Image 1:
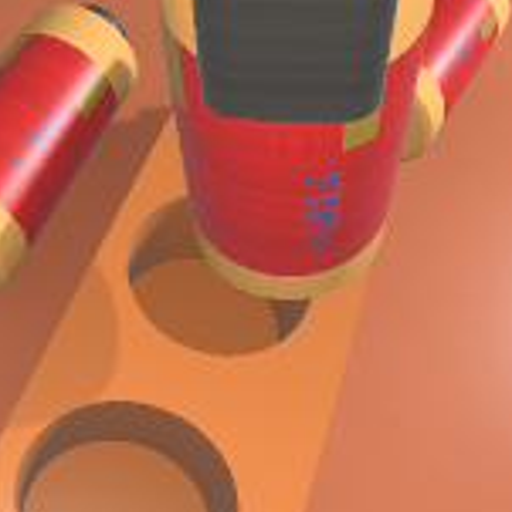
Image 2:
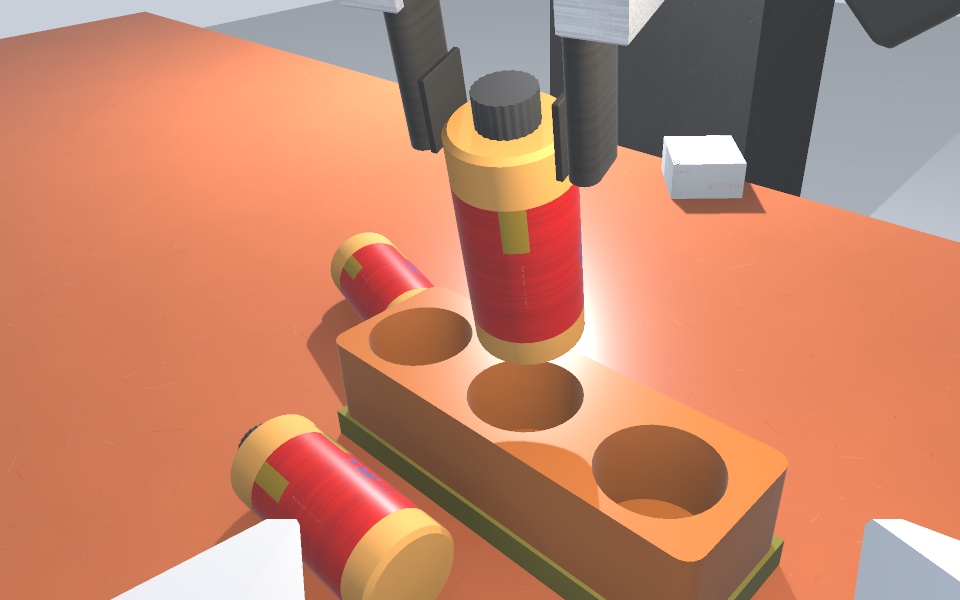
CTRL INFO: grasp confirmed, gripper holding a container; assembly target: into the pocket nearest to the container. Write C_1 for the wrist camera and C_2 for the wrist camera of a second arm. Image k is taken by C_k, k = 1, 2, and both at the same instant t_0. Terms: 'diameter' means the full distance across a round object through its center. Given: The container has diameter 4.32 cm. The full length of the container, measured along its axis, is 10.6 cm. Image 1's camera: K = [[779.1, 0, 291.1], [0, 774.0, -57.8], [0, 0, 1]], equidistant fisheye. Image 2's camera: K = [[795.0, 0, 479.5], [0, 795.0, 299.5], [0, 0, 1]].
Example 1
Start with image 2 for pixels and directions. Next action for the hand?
Tilt the container's upper end 4° right and 13° away from the camera, pivoting on its leading end. Shift the container 3 mm left and 11 mm towards the camera. Then push it straight in.
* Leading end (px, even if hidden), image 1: (288, 218)
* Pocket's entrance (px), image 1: (221, 270)
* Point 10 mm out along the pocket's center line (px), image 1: (229, 252)
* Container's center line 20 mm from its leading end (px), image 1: (289, 172)
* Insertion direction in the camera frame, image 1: [-0.25, 0.76, 0.59]
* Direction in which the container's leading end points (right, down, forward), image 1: [-0.02, 0.76, 0.65]
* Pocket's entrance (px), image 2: (525, 393)
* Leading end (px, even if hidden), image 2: (530, 326)
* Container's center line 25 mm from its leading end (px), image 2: (525, 281)
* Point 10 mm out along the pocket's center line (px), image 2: (524, 373)
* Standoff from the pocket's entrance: 25 mm
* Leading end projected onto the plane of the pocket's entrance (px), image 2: (531, 377)
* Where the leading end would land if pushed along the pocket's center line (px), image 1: (264, 267)
